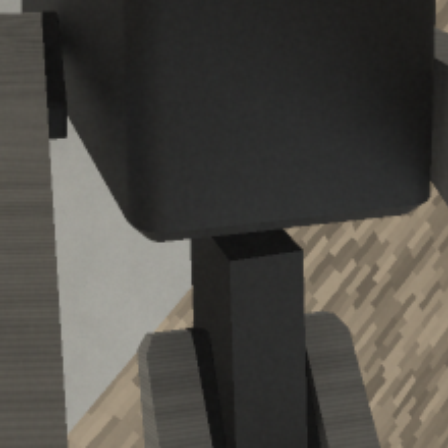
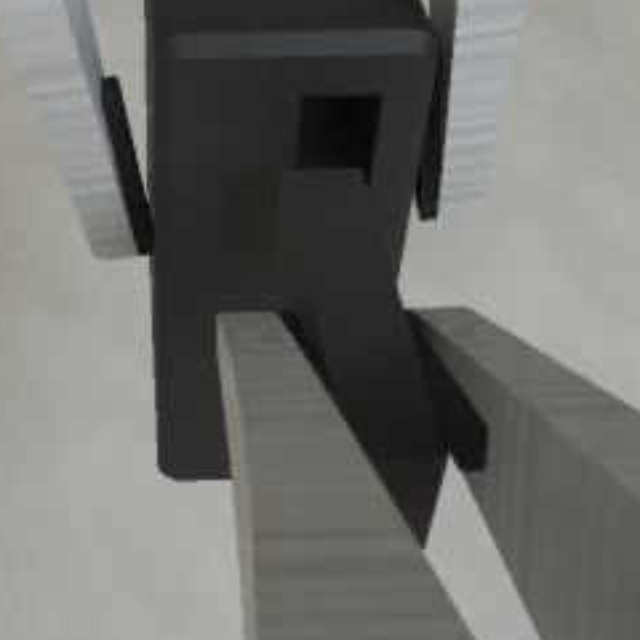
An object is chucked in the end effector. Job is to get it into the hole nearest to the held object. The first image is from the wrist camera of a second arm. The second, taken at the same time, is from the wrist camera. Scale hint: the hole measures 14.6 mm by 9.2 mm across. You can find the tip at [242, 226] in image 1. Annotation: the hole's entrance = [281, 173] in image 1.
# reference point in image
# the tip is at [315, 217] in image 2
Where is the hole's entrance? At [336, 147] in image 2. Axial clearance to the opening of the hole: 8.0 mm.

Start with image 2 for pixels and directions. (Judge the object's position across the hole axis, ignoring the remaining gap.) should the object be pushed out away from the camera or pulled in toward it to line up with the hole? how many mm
pulled in toward the camera, 2.9 mm
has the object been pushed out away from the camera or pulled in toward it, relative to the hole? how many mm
pushed out away from the camera, 2.9 mm
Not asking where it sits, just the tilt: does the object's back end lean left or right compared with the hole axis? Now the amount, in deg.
2° right
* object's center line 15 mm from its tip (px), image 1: [246, 341]
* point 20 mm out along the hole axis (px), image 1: [280, 334]
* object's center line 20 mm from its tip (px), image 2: [348, 349]
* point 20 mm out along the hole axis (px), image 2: [364, 265]
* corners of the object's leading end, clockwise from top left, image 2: [281, 171], [360, 167], [347, 260], [274, 264]
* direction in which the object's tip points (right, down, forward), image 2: [-0.06, -0.66, 0.75]
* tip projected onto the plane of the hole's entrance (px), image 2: [306, 173]
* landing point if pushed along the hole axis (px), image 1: [242, 162]
